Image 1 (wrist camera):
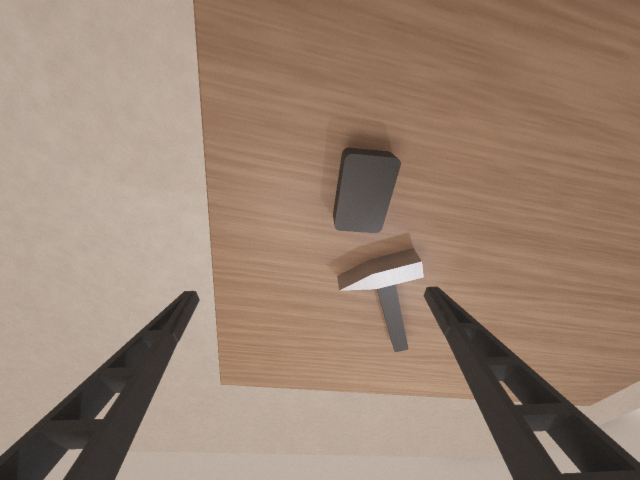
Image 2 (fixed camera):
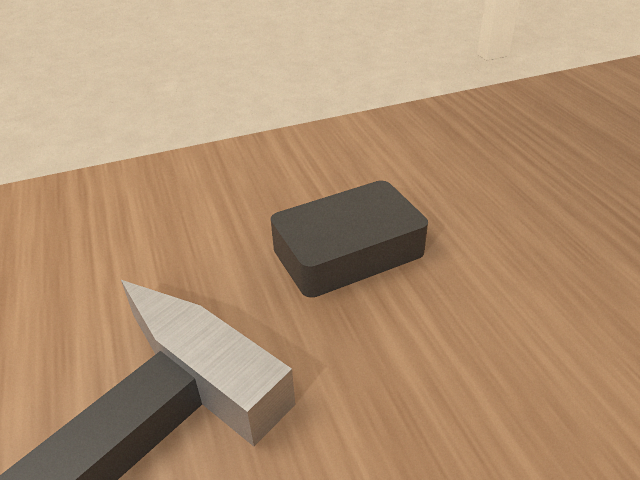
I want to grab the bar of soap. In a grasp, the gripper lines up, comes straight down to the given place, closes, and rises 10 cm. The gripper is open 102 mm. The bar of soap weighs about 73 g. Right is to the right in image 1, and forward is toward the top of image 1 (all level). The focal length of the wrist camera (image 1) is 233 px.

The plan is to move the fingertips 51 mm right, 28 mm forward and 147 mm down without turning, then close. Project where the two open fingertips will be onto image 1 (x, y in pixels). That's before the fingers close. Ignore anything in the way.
[311, 148] and [422, 148]

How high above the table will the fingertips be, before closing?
10 mm

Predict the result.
A finger catches its edge, and pushes it aside.

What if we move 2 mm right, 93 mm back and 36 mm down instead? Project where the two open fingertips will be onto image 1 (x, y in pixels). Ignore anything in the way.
[253, 341] and [380, 338]

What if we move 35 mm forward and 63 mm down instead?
[223, 171] and [397, 170]
